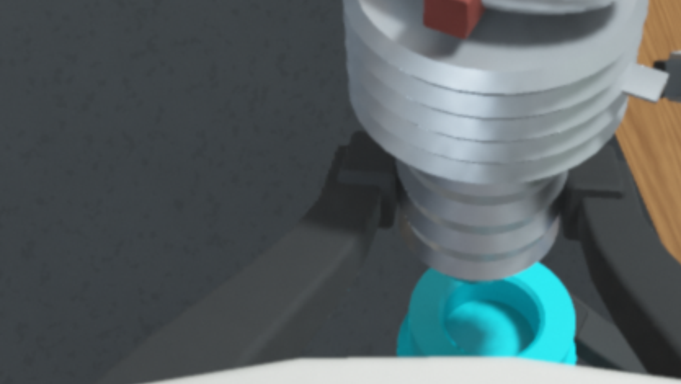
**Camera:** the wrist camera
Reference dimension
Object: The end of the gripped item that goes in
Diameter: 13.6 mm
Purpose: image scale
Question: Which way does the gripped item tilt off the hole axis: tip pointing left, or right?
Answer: right

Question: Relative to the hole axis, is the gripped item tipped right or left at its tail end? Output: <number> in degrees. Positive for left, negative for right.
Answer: 2

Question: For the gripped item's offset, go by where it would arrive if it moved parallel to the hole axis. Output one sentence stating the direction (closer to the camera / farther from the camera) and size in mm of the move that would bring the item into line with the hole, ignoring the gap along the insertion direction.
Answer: Move it 2 mm closer to the camera.

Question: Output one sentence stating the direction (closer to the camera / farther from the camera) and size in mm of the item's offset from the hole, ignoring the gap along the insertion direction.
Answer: The item is 2 mm farther from the camera.

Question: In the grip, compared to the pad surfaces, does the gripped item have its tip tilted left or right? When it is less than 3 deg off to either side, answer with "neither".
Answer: neither
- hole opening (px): (492, 314)
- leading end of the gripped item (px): (475, 245)
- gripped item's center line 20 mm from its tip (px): (483, 144)
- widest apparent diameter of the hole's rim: 98 px
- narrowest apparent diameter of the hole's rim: 81 px
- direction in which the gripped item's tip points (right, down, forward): [-0.01, 0.62, 0.78]
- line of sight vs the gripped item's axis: 38 deg
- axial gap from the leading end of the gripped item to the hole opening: 13 mm
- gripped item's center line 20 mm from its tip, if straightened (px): (489, 144)
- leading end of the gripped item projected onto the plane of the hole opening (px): (468, 300)
